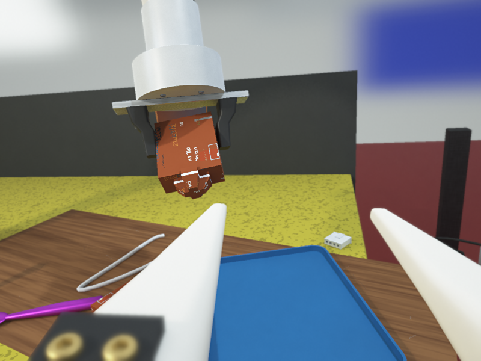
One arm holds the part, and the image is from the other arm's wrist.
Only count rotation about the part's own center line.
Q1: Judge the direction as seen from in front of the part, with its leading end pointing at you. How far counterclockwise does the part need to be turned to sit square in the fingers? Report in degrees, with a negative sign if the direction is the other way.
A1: -10
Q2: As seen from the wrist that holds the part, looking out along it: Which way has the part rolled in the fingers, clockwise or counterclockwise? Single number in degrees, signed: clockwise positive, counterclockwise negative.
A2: 10
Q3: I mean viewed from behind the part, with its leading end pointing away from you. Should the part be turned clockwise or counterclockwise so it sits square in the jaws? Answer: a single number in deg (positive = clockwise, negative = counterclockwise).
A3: -10
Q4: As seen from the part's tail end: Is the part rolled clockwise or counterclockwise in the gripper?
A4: clockwise
